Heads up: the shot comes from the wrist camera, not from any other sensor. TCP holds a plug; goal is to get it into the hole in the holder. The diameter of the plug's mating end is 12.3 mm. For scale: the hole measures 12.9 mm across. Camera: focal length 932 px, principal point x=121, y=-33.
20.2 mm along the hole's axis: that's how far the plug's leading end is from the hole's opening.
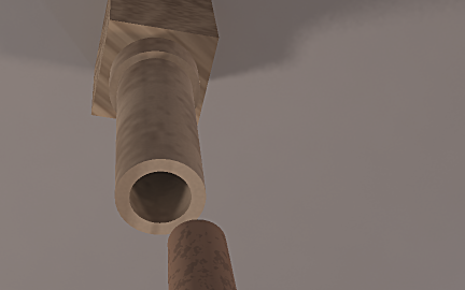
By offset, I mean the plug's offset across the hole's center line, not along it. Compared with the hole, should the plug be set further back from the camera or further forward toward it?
Further back
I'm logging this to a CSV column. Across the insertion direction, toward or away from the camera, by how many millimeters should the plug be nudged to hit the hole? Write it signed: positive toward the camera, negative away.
-4.0
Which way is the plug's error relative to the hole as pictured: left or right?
Right
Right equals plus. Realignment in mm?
-6.4 mm
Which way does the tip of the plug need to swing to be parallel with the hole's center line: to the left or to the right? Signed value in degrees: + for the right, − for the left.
0
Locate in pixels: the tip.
x=196, y=243
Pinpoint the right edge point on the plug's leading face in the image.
x=226, y=241
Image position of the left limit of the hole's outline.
x=129, y=199
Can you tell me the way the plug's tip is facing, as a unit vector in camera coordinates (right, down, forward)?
[0.00, -0.38, 0.92]
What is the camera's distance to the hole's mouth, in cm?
19.9 cm
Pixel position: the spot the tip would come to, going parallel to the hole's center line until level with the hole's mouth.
x=190, y=179
